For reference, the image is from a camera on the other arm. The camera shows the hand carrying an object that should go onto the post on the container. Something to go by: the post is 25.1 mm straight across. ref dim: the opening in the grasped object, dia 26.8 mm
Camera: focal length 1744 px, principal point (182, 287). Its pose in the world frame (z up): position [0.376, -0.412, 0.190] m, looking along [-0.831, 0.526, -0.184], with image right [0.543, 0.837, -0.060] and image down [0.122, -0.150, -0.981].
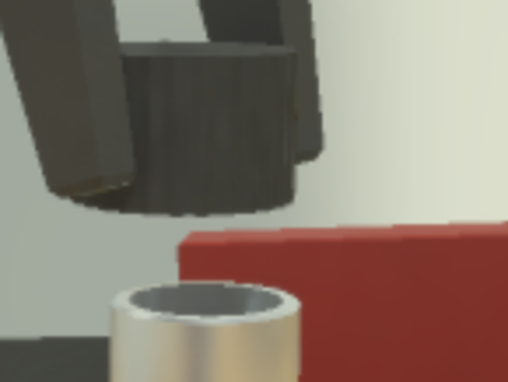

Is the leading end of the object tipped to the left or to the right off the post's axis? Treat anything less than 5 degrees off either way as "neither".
neither
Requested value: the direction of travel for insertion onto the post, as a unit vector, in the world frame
[-0.05, -0.05, -1.00]
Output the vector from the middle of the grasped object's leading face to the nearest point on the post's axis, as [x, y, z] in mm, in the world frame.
[8.8, -1.8, -0.4]
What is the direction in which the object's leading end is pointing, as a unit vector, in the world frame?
[-0.05, -0.05, -1.00]
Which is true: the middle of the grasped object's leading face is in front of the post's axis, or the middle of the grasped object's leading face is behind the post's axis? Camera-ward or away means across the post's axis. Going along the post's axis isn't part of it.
behind
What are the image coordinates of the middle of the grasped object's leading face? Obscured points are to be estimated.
(181, 198)
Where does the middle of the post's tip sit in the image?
(205, 299)
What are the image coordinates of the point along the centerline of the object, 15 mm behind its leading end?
(183, 87)
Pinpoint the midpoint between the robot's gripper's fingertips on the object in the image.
(194, 178)
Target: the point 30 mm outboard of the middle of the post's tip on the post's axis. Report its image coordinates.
(208, 72)
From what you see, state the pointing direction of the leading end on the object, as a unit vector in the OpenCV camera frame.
[-0.01, 0.98, 0.20]
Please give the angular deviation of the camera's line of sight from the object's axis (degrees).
81
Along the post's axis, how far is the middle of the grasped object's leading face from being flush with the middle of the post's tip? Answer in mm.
12.2 mm
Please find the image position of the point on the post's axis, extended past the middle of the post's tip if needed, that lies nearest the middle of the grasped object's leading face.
(206, 208)
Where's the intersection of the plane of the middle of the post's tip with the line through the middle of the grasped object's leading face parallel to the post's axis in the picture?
(180, 286)
